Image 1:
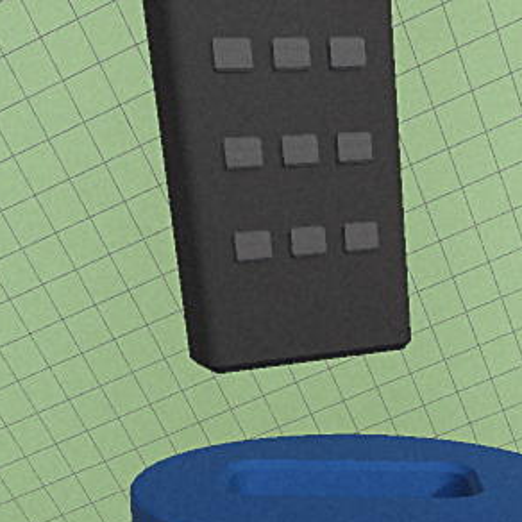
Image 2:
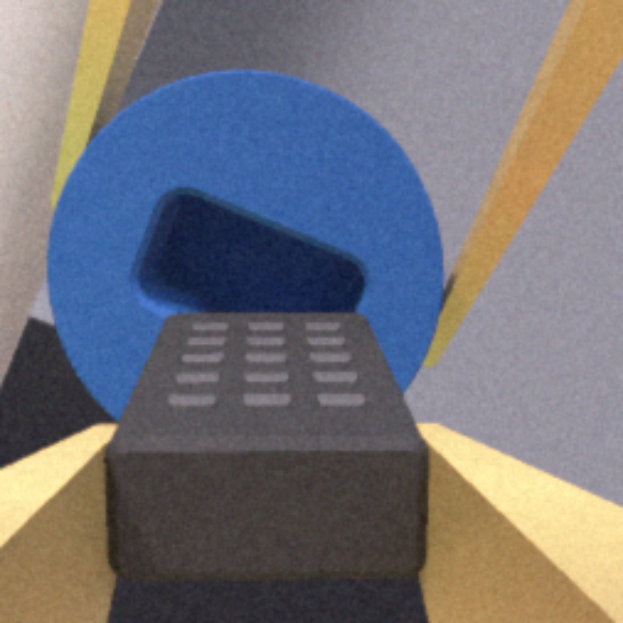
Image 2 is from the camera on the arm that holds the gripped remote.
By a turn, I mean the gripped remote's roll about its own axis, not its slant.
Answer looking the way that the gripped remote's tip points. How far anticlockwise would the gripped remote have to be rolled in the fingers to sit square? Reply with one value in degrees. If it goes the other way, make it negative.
0.0

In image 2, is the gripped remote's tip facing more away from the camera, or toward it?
Away
